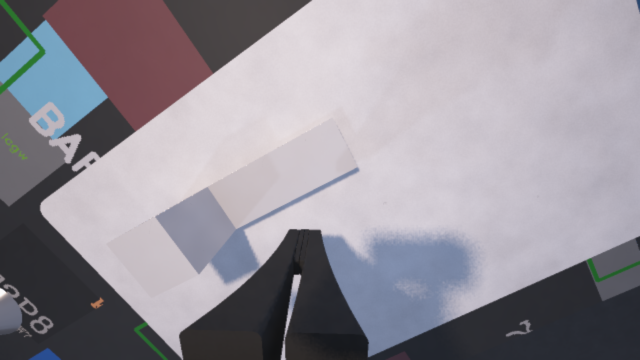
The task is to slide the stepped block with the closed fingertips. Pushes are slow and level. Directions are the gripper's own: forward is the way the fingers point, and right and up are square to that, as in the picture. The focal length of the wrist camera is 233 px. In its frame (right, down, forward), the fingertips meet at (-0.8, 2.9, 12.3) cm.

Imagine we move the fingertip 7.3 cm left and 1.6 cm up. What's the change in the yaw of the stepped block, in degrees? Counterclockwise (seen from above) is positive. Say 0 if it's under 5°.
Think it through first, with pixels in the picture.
The push goes from (305, 234) to (163, 203).
In the picture, it goes mostly left.
The center of mass is at (220, 211). Projected to the push's height, it's at (200, 229).
The push's line passes above the center of mass.
Pushing left, above the center of mass, turns it counterclockwise.
Answer: 10

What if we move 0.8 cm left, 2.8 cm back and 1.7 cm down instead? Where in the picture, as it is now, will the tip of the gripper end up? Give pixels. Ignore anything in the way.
(282, 300)

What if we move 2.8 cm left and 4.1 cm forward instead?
(270, 206)
